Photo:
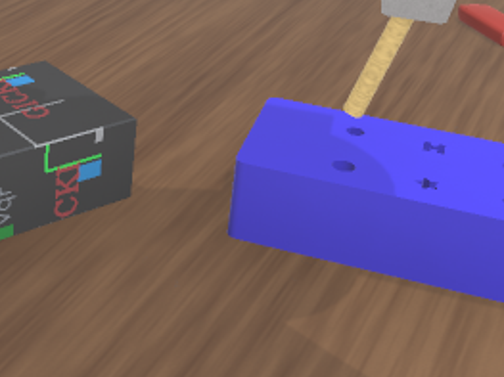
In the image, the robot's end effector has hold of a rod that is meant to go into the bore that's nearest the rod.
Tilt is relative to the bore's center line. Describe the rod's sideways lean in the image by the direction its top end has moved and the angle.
Right, 17°
